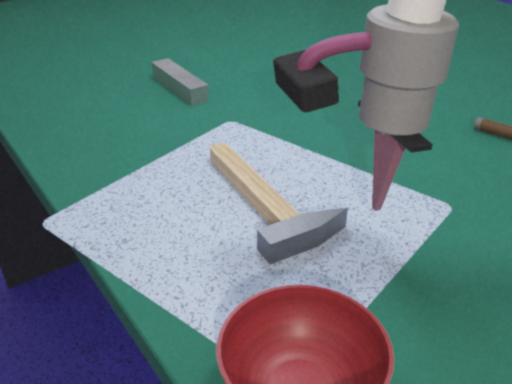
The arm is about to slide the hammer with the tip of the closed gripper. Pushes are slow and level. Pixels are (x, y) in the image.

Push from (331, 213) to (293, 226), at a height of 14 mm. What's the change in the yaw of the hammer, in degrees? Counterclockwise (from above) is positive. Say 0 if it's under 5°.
0
